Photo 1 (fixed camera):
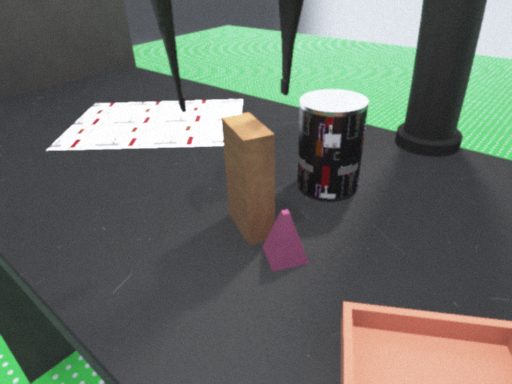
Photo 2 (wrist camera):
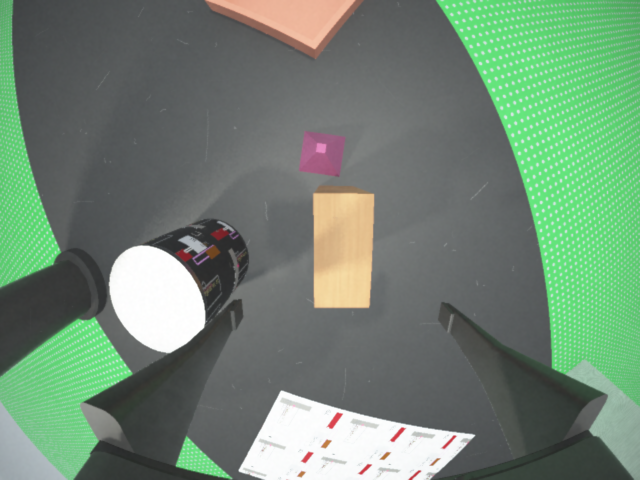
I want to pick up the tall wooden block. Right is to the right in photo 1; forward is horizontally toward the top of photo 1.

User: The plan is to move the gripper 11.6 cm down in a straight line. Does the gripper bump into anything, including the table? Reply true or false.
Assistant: true
